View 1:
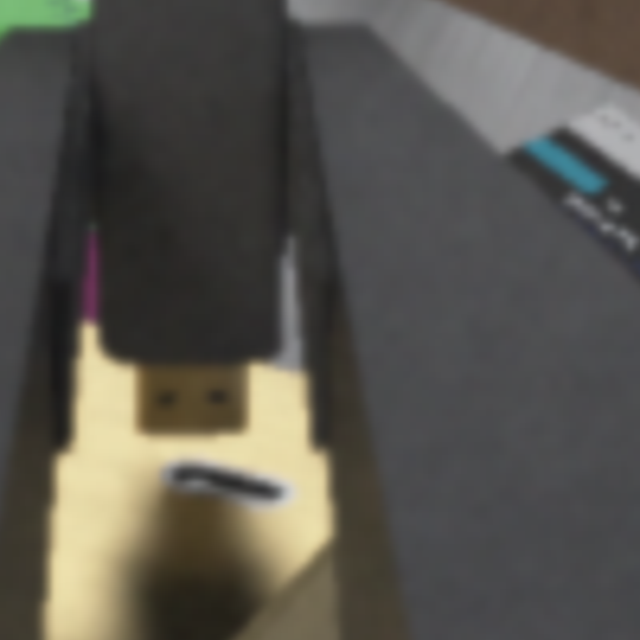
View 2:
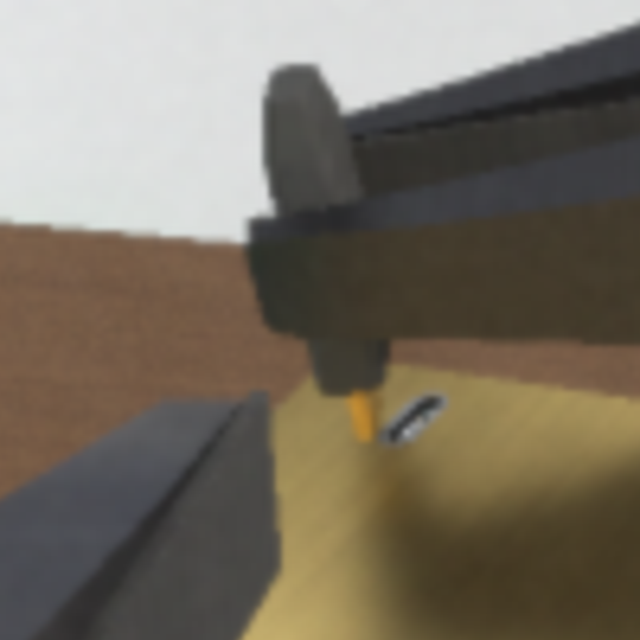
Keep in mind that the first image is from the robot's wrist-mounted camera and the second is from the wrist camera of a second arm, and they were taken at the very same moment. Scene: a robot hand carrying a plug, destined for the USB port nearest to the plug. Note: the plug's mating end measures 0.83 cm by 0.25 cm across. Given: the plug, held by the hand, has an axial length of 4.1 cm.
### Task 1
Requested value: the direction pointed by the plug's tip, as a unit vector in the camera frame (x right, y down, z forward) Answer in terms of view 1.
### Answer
[0.02, 0.96, 0.28]
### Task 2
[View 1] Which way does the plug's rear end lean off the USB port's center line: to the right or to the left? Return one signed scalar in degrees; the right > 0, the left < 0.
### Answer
0
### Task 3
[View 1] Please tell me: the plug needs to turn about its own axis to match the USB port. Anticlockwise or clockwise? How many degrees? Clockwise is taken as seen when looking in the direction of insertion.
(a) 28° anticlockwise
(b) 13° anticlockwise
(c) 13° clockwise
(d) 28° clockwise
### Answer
d
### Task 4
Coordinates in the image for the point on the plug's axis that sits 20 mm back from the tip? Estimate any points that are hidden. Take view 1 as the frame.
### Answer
(190, 176)
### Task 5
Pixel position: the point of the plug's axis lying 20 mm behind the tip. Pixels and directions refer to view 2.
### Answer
(331, 258)
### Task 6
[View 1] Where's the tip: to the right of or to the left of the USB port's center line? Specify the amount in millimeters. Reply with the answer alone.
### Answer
2.4 mm left
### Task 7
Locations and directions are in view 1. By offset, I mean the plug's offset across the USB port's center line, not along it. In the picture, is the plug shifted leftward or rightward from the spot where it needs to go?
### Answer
It's shifted leftward.
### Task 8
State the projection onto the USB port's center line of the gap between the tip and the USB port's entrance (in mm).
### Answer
2.0
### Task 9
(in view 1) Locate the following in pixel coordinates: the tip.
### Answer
(192, 430)
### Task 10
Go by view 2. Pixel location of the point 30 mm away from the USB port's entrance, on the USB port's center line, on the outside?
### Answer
(357, 175)
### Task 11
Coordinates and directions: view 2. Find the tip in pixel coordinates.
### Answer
(370, 420)
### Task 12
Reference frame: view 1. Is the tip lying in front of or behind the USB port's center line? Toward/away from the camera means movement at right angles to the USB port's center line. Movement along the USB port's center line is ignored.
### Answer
behind
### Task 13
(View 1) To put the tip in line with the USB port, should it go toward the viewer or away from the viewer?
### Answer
toward
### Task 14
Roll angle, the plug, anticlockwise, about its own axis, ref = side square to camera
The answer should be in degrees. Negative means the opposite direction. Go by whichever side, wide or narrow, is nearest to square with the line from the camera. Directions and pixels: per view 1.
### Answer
0
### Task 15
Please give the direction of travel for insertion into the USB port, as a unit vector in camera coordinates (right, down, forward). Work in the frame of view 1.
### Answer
[0.02, 0.96, 0.28]
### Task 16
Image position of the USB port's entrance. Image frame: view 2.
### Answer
(413, 419)
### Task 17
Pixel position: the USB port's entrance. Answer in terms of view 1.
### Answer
(227, 483)
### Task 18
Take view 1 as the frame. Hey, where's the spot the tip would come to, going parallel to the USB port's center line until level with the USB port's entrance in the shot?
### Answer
(192, 454)
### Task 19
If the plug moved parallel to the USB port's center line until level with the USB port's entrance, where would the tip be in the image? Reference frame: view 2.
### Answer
(373, 436)
